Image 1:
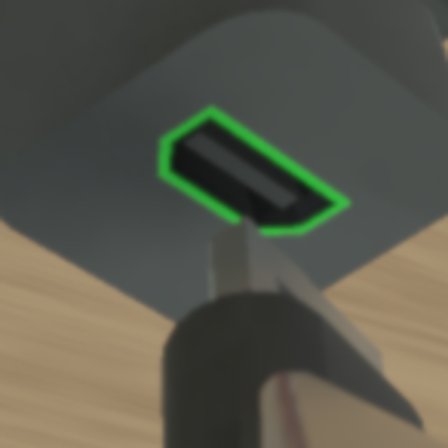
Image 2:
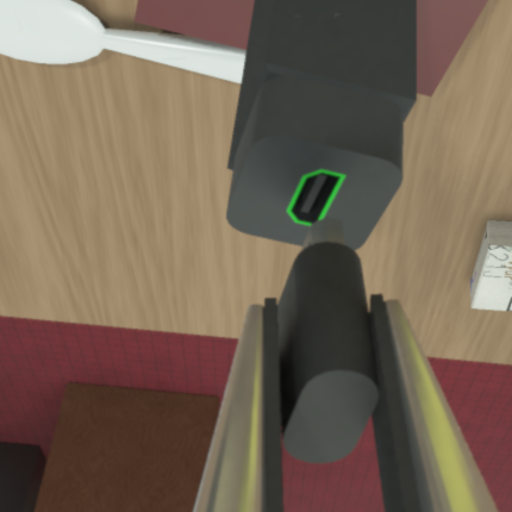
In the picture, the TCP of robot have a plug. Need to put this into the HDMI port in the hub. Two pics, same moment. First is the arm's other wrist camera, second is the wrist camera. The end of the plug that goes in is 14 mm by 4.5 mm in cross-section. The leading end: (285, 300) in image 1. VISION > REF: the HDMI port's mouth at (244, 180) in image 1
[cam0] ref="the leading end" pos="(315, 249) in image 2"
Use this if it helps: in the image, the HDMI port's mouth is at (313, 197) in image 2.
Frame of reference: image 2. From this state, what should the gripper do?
Tilt the plug's back end 6.1° left and 18.1° to the far side, pivoting on its leading end. Move the plug 1.0 mm left and 0.6 mm to the far side. Then push it straight in.
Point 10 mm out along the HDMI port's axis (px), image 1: (279, 302)
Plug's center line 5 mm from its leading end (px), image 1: (290, 352)
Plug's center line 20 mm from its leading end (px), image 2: (322, 338)
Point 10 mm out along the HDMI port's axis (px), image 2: (308, 247)
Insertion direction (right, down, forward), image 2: [0.08, -0.78, 0.62]
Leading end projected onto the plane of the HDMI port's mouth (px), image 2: (319, 196)
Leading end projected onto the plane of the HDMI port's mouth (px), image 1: (247, 168)
